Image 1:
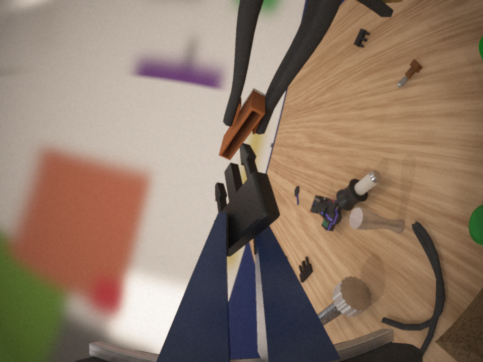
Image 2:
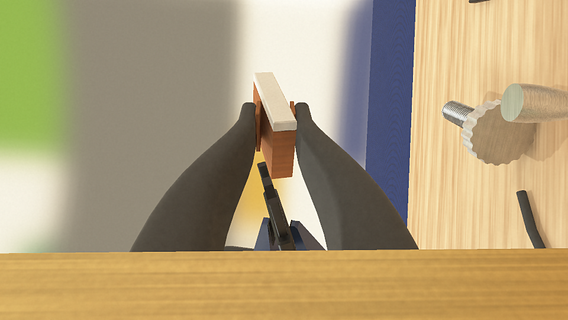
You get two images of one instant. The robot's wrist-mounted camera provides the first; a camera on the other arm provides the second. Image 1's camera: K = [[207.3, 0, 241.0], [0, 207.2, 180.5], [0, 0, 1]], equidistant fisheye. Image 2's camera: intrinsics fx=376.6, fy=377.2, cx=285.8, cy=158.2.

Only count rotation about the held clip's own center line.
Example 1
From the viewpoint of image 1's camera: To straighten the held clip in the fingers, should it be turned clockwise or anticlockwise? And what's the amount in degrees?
26° anticlockwise
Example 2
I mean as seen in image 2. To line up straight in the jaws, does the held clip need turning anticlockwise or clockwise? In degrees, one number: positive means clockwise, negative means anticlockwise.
26
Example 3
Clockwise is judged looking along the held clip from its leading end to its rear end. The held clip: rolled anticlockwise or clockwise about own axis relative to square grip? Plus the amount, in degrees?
26° anticlockwise
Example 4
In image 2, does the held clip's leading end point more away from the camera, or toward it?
Toward
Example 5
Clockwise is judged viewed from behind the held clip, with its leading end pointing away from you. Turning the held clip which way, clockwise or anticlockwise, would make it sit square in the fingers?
Anticlockwise
